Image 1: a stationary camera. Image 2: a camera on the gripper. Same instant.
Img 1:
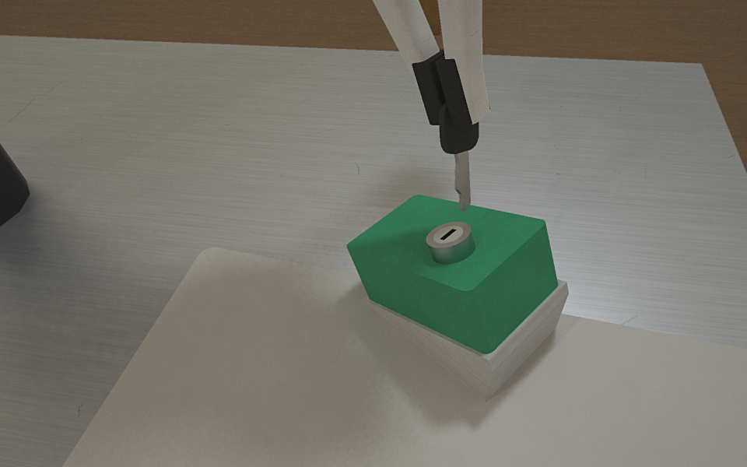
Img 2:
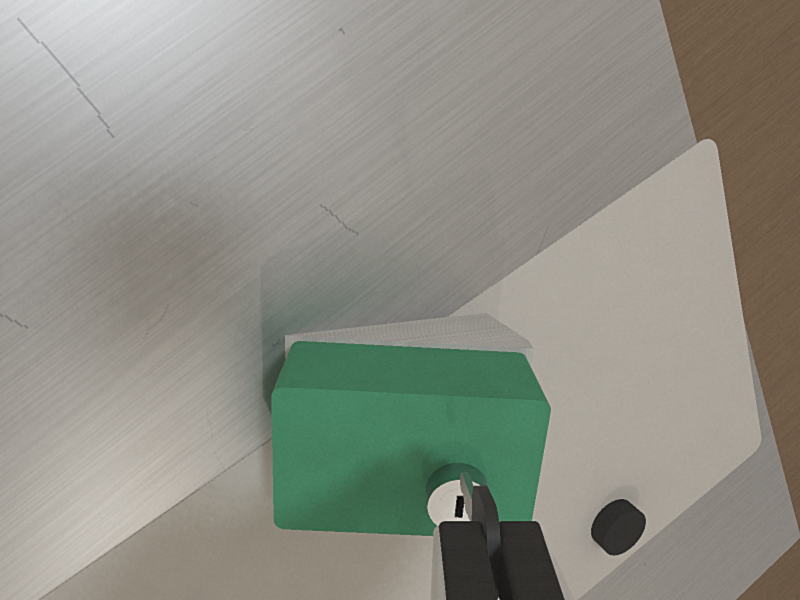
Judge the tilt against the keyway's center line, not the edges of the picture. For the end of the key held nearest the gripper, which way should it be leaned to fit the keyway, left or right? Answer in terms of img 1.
left
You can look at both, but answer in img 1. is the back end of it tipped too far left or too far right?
right
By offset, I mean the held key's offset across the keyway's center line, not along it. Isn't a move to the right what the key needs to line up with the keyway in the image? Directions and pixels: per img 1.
No
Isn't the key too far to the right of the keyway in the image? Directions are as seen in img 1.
Yes
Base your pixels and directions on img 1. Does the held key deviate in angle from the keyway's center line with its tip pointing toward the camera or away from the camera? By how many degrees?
Toward, 11°
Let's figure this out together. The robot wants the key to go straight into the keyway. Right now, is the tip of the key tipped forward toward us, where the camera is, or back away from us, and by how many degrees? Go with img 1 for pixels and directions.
Forward toward us, 11 degrees.
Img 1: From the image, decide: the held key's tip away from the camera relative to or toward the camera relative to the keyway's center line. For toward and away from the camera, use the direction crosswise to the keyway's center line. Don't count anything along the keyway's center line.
Away
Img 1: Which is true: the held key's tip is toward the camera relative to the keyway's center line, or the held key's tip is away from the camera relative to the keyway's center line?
Away
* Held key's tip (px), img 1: (463, 210)
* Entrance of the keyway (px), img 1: (448, 234)
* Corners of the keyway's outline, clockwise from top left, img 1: (439, 239), (452, 228), (456, 229), (443, 240)
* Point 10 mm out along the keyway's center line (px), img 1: (442, 216)
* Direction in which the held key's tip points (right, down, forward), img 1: [0.11, 0.93, 0.34]
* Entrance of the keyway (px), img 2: (459, 506)
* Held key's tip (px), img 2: (463, 481)
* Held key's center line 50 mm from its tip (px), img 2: (492, 559)
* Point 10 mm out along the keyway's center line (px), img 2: (462, 527)
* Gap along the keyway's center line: 4.9 mm
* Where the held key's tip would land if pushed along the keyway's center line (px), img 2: (461, 472)
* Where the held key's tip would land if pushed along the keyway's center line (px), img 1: (466, 219)
